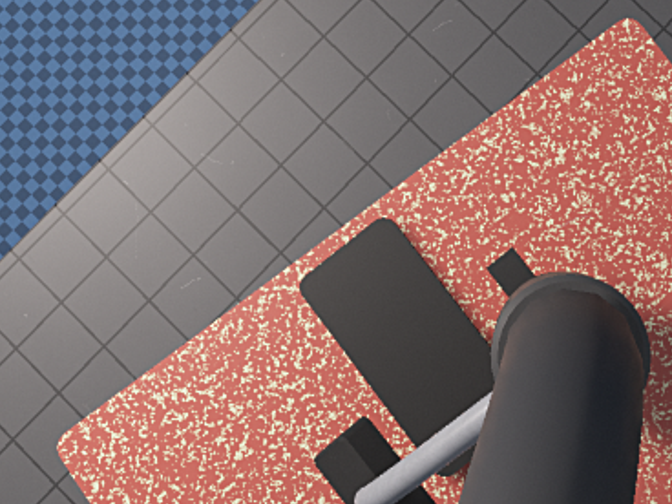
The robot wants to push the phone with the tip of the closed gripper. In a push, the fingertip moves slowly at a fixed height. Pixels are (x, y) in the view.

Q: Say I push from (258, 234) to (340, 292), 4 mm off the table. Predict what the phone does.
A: It slides along with almost no turn.
